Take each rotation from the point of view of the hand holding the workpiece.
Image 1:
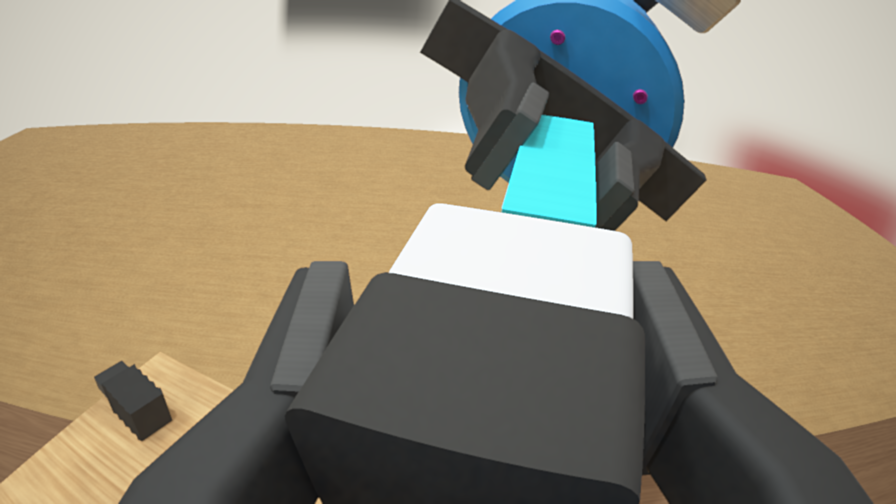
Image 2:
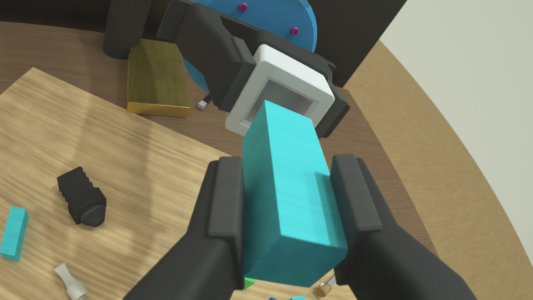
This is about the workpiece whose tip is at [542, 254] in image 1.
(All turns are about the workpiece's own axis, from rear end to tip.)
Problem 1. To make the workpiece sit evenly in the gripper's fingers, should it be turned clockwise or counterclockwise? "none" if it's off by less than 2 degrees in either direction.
counterclockwise

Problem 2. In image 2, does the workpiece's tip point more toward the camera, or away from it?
away
